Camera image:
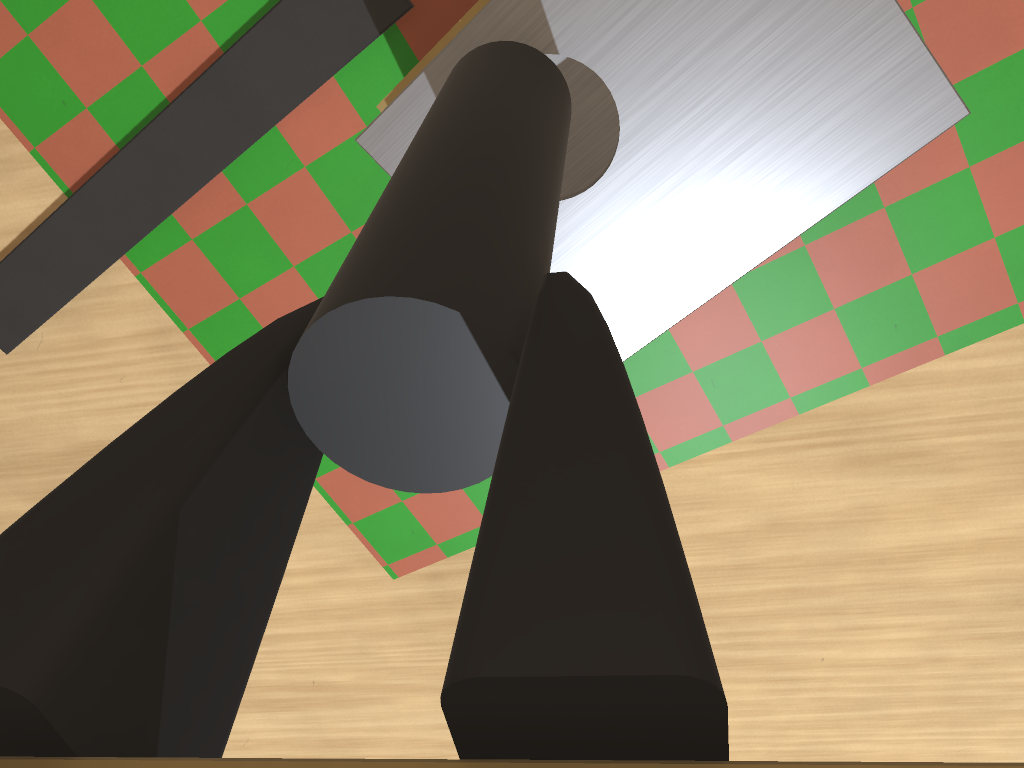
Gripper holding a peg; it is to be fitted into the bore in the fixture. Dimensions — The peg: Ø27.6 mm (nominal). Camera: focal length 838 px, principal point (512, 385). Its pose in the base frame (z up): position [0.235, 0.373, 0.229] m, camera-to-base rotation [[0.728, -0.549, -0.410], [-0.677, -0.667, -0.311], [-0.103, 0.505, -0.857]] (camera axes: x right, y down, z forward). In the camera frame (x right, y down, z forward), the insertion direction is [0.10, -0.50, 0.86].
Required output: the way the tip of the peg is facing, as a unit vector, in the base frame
[0.06, 0.07, -1.00]

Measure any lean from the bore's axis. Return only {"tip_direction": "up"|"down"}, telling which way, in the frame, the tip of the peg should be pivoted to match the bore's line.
{"tip_direction": "down"}

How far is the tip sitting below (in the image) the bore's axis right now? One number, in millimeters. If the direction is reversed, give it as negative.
-5.1

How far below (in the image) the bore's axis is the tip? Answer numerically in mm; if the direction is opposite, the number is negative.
-5.1

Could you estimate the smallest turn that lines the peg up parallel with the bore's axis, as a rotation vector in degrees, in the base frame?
[-4, 4, 0]

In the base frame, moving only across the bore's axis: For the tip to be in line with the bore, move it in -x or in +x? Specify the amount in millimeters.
+x, 2.6 mm

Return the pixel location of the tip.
(506, 108)

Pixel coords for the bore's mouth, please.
(546, 131)

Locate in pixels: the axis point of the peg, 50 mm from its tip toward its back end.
(474, 205)

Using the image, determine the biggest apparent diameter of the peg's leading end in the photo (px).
132 px

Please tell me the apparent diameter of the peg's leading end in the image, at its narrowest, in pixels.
126 px

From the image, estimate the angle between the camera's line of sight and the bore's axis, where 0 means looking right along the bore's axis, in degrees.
14°

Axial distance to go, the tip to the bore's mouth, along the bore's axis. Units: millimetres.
Hard to tell from nearly end-on: probably 0 to 12 mm. A look from the side would settle it.

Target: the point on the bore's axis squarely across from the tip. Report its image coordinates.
(545, 134)

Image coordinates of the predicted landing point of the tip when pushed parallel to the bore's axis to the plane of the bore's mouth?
(508, 106)
